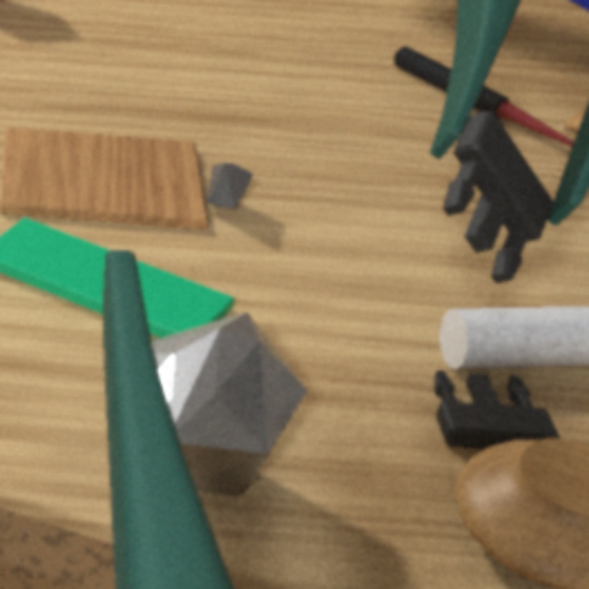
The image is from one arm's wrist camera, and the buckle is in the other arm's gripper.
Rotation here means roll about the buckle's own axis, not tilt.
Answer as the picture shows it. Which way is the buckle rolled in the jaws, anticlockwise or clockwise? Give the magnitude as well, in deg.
30° clockwise
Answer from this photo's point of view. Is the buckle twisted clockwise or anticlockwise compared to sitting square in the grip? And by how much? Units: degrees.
30° clockwise
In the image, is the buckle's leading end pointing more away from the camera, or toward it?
toward
